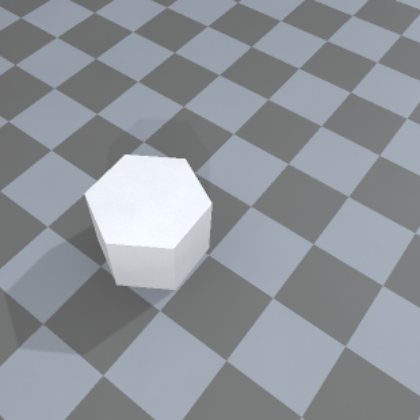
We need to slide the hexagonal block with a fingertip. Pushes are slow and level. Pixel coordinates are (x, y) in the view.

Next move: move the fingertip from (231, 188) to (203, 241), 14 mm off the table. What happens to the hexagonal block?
It slides, and turns clockwise by about 30° (seen from above).
